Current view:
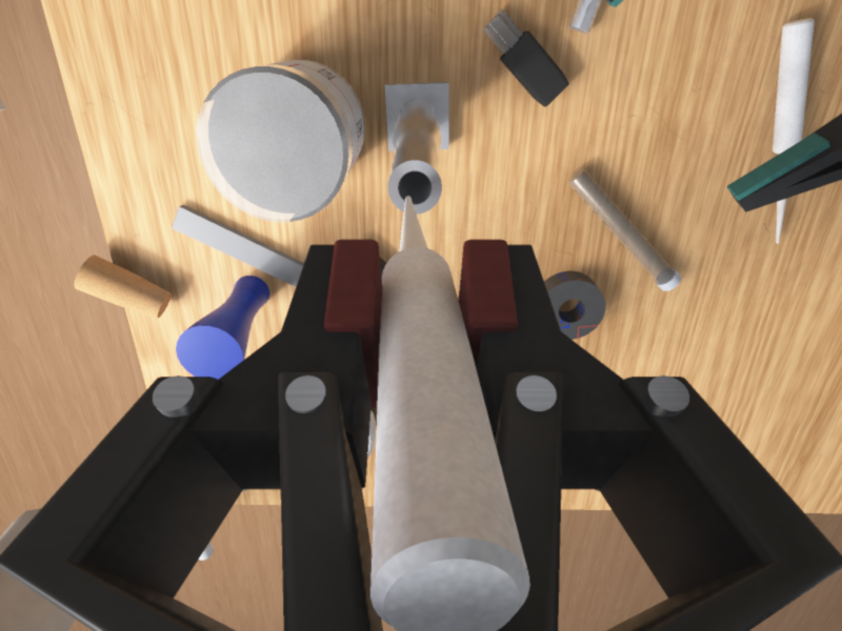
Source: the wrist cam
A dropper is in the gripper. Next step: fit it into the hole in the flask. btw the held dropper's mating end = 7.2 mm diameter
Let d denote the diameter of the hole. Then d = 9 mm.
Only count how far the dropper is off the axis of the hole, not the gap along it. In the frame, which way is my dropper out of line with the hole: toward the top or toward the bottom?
bottom
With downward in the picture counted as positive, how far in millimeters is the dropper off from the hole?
+2.4 mm
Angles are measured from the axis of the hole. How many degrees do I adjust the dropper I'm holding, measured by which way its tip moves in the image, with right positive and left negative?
3°
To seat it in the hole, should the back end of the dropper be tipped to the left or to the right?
left
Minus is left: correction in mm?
1.8 mm
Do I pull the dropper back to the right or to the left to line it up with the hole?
right
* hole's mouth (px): x=414, y=187
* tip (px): x=408, y=198
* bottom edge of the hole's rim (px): x=415, y=204
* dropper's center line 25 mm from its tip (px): x=411, y=228
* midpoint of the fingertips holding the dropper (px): x=421, y=289
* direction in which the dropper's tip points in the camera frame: [-0.05, -0.47, 0.88]
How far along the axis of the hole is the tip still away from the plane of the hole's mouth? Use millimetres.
Unclear when looking along the axis: roughly 0 to 12 mm. A look from the side would settle it.
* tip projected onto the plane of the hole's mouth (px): x=408, y=197
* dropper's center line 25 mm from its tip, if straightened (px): x=405, y=228
